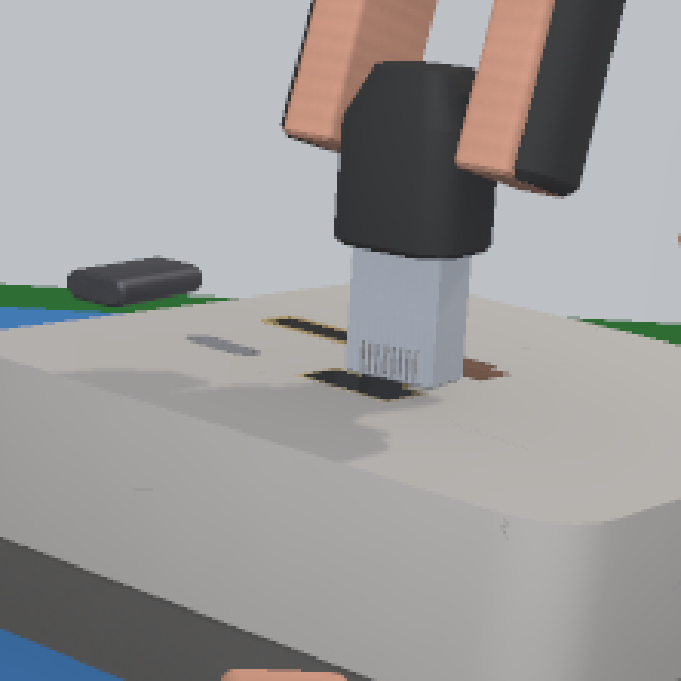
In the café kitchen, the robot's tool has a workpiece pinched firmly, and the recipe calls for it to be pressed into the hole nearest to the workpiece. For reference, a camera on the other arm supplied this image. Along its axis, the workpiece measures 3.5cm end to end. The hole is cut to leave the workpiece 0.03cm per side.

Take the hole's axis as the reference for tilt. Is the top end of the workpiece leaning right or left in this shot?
Left.
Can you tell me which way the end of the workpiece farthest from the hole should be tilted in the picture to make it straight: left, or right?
Right
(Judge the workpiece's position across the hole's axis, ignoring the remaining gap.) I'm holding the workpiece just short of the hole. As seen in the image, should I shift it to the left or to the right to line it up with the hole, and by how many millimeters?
To the left, 4.6 mm
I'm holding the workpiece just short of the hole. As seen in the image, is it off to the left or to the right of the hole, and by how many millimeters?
To the right, 4.6 mm
